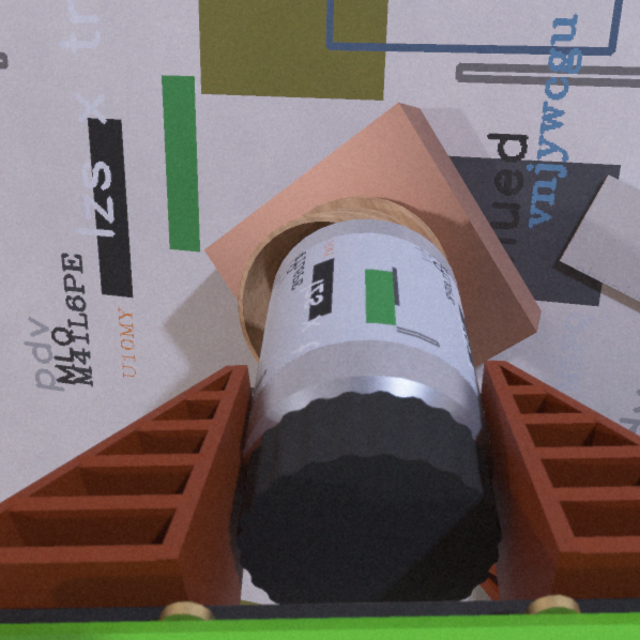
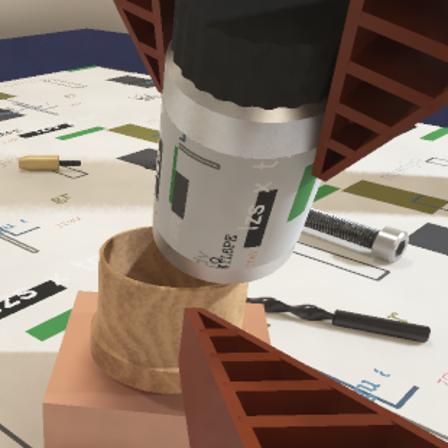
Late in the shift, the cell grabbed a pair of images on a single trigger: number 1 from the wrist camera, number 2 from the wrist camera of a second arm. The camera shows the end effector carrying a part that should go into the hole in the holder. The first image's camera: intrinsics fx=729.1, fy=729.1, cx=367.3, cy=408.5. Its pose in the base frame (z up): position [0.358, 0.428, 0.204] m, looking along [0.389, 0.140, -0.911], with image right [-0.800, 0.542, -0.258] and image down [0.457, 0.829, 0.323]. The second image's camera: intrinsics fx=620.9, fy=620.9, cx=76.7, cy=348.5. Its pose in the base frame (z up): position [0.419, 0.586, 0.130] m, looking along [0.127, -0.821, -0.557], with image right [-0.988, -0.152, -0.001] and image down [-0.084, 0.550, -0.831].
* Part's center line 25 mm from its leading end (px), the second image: [239, 157]
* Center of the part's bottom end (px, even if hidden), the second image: [222, 232]
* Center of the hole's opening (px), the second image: [174, 254]
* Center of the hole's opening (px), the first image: [326, 314]
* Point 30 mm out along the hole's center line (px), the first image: [273, 348]

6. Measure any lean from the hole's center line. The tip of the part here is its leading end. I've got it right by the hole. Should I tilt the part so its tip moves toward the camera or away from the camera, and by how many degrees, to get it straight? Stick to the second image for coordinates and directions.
Tip toward the camera, 25°

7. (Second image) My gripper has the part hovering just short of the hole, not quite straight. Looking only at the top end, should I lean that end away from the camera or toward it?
Away from the camera.
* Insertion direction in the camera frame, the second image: [0.00, 0.83, 0.56]
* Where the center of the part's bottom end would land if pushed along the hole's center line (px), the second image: [218, 260]
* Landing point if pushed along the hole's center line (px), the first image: [375, 293]
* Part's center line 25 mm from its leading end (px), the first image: [366, 376]

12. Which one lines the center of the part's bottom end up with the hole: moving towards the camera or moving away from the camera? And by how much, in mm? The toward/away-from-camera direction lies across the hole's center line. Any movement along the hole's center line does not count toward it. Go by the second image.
1 mm away
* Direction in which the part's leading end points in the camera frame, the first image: [-0.01, -0.64, 0.77]
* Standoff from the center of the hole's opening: 8 mm
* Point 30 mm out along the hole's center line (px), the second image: [185, 142]
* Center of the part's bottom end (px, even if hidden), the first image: [365, 301]

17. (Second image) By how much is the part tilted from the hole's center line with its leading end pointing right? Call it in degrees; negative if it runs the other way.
-2
